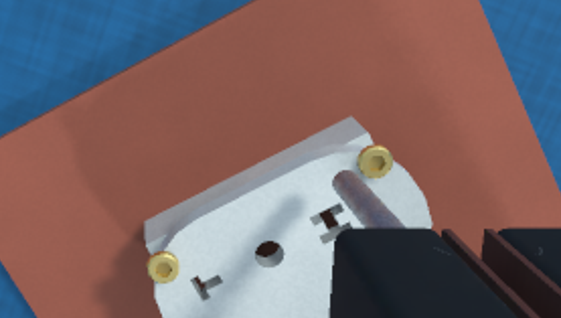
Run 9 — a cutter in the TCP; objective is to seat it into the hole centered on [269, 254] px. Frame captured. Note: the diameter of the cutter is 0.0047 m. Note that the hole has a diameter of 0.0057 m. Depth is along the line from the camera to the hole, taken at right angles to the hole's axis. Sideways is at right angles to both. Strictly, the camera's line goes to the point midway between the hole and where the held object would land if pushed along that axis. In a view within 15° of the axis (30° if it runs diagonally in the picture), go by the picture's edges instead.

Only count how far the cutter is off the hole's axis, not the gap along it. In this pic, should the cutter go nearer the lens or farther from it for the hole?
Farther
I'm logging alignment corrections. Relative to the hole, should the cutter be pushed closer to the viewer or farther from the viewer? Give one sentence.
It should be pushed farther from the viewer.
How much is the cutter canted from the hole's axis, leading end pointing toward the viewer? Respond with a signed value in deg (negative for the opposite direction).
+1
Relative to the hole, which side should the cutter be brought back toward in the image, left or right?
Left
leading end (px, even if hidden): (344, 181)
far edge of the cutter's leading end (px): (349, 190)
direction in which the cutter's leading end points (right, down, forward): [-0.03, -0.28, 0.96]
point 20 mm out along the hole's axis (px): (288, 303)
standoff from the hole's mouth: 11 mm
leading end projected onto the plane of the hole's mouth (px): (330, 162)
